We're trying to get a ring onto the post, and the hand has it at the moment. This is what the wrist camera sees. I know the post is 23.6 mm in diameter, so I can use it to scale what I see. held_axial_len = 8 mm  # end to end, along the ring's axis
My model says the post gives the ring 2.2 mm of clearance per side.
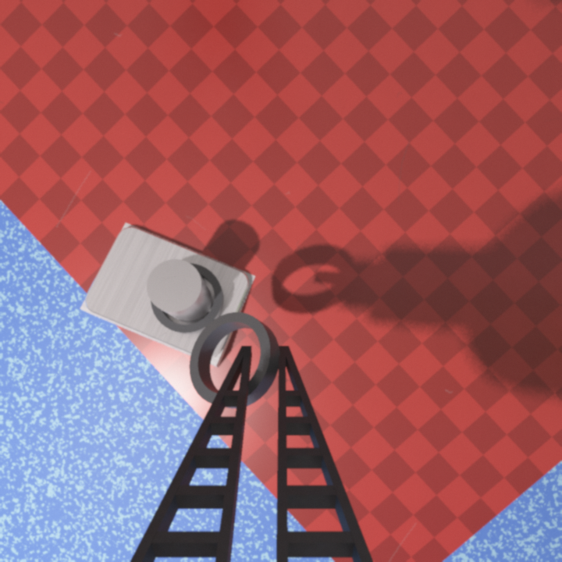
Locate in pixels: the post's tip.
(174, 285)

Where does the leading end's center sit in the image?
(239, 361)

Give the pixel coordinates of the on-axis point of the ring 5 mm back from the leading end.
(232, 358)

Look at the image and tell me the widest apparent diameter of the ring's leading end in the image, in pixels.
92 px

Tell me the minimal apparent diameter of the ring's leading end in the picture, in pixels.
74 px

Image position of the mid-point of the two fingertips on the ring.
(265, 350)

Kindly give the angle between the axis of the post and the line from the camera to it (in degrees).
17°

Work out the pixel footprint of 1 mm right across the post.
2.3

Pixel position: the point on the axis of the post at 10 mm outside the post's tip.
(169, 280)

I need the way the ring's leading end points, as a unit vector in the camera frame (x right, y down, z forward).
[0.43, 0.39, 0.82]

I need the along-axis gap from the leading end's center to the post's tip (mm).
9.4 mm

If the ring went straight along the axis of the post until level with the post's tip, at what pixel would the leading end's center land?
(240, 362)

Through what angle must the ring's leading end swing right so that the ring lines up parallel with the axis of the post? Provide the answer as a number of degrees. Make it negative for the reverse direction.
-28

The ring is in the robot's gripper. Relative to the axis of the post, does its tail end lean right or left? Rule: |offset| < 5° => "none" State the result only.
Left

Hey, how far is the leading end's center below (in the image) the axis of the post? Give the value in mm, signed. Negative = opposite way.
+32.9

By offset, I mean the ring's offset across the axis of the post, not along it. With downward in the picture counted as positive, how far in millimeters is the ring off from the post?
+32.9 mm

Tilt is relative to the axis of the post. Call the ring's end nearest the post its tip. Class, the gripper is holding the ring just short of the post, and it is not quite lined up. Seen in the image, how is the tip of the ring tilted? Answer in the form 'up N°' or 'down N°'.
down 12°

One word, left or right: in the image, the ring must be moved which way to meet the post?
left

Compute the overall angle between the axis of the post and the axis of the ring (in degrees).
31°
